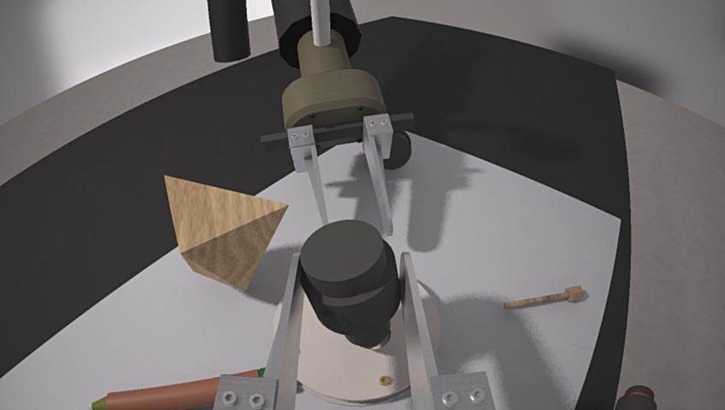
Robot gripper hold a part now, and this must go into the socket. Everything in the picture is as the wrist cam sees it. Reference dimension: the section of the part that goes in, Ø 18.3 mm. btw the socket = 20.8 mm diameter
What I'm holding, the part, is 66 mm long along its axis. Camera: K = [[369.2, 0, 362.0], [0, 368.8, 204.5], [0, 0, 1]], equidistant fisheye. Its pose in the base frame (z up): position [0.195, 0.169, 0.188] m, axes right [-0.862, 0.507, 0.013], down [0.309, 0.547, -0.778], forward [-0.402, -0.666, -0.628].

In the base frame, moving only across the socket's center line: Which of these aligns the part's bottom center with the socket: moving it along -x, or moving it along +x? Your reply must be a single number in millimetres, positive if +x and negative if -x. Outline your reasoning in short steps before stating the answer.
Move right ≈ 1.4 mm, along [-0.83, 0.56, 0.00]
Move to the far side ≈ 6.0 mm, along [-0.56, -0.83, 0.00]
x: 1.4 × -0.83 + 6.0 × -0.56 = -4.5 mm
So: -4.5
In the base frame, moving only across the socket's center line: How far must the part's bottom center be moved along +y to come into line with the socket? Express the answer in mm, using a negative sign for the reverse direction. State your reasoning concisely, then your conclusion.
Move right ≈ 1.4 mm, along [-0.83, 0.56, 0.00]
Move to the far side ≈ 6.0 mm, along [-0.56, -0.83, 0.00]
y: 1.4 × 0.56 + 6.0 × -0.83 = -4.2 mm
So: -4.2
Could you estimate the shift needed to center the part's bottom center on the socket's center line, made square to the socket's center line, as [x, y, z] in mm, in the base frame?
[-4.6, -4.2, 0.0]
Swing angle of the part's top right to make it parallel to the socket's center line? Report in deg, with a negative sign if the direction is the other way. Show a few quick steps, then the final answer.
Bottom at (369, 333)
50 mm back along its center line: (349, 274)
If it were straight, that would be at (372, 272)
The difference has a component of 23.2 px left
At about 2.38 px/mm, that's 23.2 / 2.38 = 9.7 mm
Its top leans asin(9.7 / 50) = 11° that way, so its bottom points right
So: 11
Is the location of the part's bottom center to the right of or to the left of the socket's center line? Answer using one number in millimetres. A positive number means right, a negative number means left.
-1.4
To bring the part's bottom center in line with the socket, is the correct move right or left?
Right
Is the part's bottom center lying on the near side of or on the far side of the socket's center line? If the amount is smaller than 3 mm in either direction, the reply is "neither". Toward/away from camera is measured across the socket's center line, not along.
Near side
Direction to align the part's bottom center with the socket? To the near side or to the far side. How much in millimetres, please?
Far side, 6.0 mm
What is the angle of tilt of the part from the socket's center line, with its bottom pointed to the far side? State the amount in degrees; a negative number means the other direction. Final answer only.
1
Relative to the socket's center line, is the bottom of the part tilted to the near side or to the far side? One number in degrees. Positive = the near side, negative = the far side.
-1
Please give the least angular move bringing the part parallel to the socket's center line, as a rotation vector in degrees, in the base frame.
[-5, -10, 0]
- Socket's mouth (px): (372, 333)
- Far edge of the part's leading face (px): (370, 320)
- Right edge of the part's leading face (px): (385, 333)
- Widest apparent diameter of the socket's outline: 38 px
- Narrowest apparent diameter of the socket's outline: 31 px
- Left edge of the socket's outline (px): (353, 332)
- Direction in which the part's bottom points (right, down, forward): [0.18, 0.76, 0.62]
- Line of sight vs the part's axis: 32°
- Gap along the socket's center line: 9.3 mm
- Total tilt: 11°
